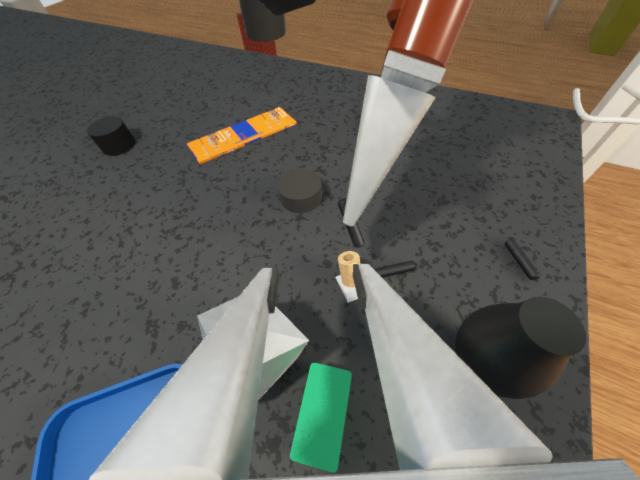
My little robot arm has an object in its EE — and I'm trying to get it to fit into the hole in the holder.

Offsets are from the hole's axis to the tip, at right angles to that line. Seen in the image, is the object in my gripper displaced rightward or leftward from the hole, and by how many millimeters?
Rightward, 9 mm
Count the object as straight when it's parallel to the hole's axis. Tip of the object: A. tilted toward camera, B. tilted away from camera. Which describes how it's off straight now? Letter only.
A
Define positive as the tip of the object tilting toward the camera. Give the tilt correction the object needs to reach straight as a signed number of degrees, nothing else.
-16.0
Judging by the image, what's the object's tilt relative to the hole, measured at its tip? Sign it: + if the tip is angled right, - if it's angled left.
12.6°
